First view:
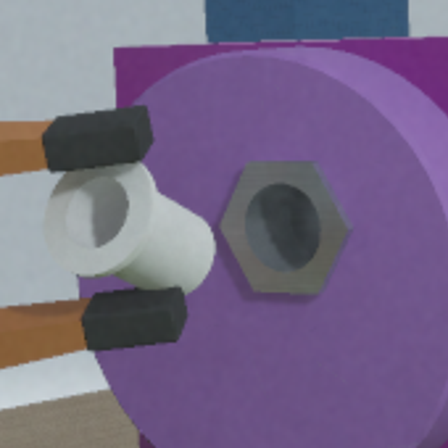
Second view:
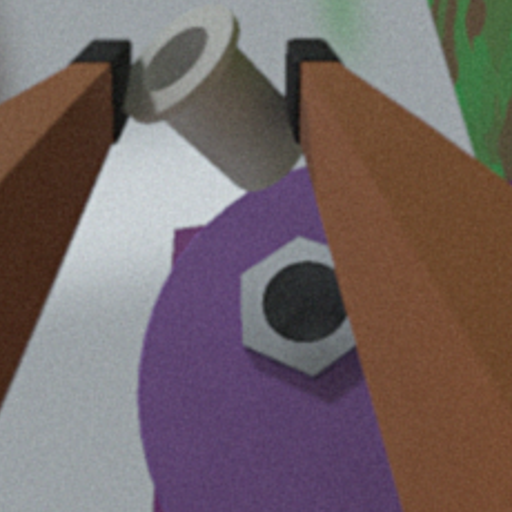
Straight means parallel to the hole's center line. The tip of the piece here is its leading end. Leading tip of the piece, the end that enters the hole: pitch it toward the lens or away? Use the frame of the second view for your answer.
Away
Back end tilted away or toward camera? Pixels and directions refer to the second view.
away
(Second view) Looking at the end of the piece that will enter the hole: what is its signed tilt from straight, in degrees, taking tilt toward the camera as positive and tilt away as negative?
4°
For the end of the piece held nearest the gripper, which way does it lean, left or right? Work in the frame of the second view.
left
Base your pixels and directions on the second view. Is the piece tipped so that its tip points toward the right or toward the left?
Its tip points toward the right.
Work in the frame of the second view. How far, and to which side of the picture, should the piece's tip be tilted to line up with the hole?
25° to the left
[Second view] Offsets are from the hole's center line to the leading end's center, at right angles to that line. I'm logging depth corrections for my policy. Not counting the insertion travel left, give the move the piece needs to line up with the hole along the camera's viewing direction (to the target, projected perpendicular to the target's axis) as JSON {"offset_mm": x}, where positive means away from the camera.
{"offset_mm": -3.5}
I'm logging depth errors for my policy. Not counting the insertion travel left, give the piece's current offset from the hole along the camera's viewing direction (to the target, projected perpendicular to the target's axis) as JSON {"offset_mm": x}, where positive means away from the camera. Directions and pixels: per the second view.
{"offset_mm": 3.5}
